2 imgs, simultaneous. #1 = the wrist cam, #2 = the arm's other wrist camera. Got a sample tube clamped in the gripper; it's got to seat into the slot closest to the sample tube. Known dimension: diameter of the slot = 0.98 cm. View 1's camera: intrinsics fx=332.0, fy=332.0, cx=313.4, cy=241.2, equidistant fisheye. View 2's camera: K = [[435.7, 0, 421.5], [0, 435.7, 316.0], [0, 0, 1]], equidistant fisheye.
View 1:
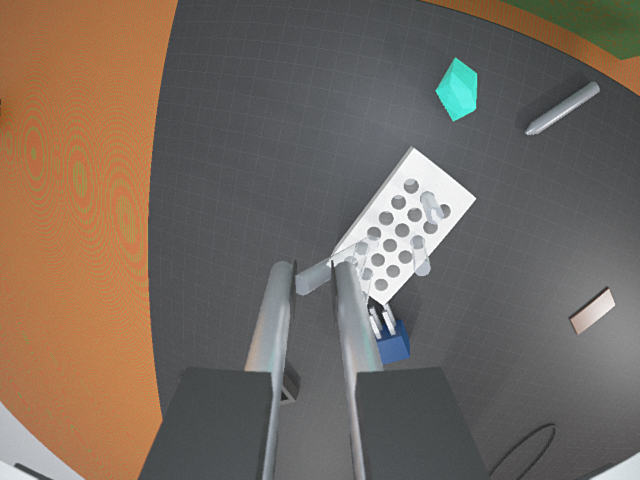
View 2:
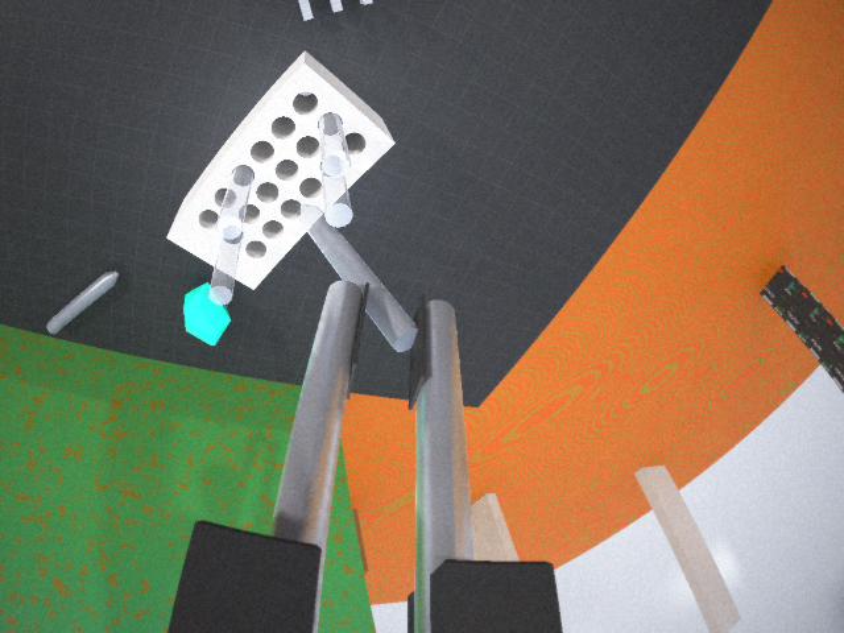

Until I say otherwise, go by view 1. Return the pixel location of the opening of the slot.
(374, 233)
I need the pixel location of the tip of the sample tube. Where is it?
(377, 239)
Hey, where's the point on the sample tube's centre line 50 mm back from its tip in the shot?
(333, 265)
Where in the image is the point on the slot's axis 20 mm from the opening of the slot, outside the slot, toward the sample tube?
(371, 243)
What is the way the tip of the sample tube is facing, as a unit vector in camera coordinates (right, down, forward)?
[0.58, -0.26, 0.78]
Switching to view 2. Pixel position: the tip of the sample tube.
(303, 206)
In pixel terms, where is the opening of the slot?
(310, 188)
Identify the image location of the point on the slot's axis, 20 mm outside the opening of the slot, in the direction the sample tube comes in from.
(311, 210)
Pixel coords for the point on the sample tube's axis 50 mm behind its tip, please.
(362, 283)
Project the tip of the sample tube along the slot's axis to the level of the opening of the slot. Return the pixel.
(303, 190)
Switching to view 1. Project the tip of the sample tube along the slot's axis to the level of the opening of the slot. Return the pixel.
(378, 232)
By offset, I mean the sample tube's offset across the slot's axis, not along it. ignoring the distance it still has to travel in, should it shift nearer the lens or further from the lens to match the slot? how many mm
further from the lens, 1.7 mm
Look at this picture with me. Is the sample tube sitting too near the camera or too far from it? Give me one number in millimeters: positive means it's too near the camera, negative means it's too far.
+1.7 mm
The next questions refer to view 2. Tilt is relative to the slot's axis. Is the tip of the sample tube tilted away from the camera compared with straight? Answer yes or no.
no
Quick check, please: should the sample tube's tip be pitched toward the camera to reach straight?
No
